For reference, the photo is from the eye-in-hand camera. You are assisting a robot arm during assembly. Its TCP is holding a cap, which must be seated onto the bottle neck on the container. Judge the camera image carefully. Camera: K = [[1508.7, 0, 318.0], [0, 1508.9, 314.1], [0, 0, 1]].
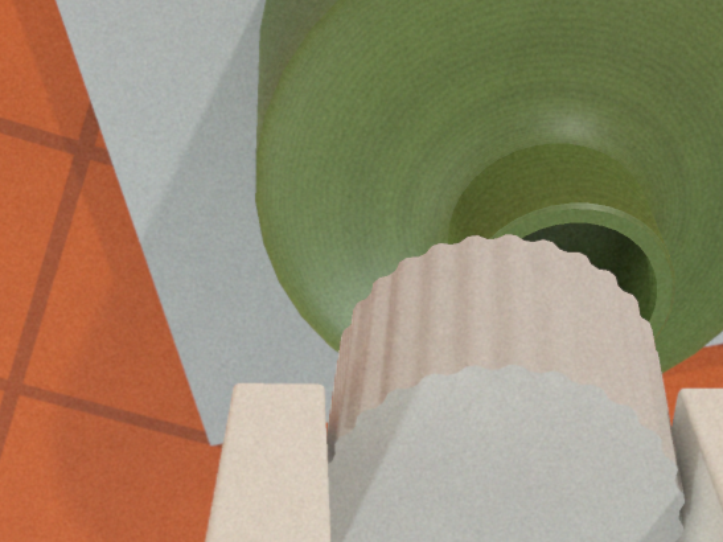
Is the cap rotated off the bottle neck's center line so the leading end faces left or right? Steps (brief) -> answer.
Leading end at [496, 374]
20 mm back along its center line: [498, 506]
If it were straight, that would be at [524, 511]
The difference has a component of 23.7 px left
At about 11.84 px/mm, that's 23.7 / 11.84 = 2.0 mm
Its back end leans asin(2.0 / 20) = 6° that way, so its leading end points right
So: Right
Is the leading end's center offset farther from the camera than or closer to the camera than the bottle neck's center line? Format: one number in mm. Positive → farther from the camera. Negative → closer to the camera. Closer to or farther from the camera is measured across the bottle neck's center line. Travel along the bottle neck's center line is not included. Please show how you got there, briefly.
Leading end at [496, 374], bottle neck at [568, 300]
Gap along the axis ≈ 29.3 mm
Pushed straight on, it lands at [464, 224]
Its miss has a component of 99.0 px closer to the camera
Scale that way ≈ 7.42 px/mm
Offset = 99.0 / 7.42 = 13.3 mm
So: -13.3
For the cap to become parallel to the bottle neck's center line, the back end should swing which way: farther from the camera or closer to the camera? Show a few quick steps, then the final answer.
If it were straight, the cap would be seen about 36° from end-on
It's seen about 34° from end-on
Its back end leans 36 - 34 = 2° closer to the camera, so its leading end points farther from the camera
So: Farther
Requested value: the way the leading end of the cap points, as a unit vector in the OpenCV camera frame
[0.09, -0.52, 0.85]
